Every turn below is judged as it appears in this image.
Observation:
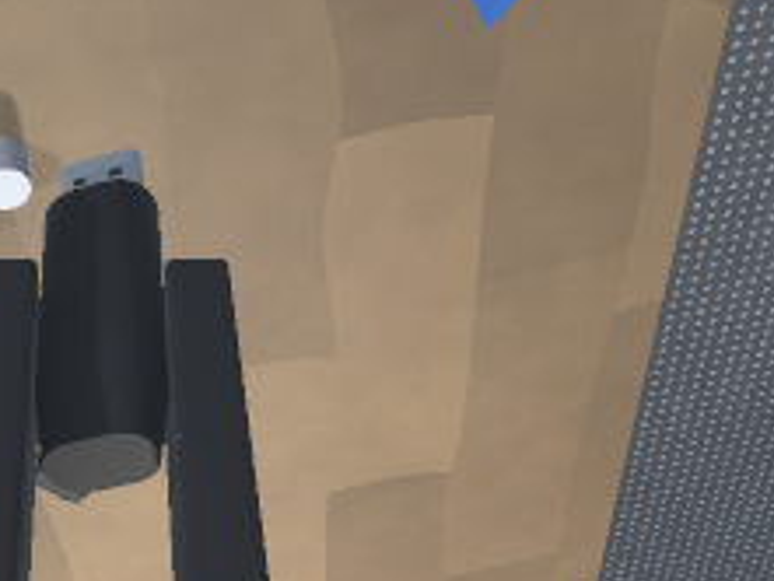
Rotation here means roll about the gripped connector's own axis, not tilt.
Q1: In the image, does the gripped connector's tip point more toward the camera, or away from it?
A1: away
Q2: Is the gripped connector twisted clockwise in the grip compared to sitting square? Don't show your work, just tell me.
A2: no
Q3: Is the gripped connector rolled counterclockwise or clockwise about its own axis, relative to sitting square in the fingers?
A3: counterclockwise
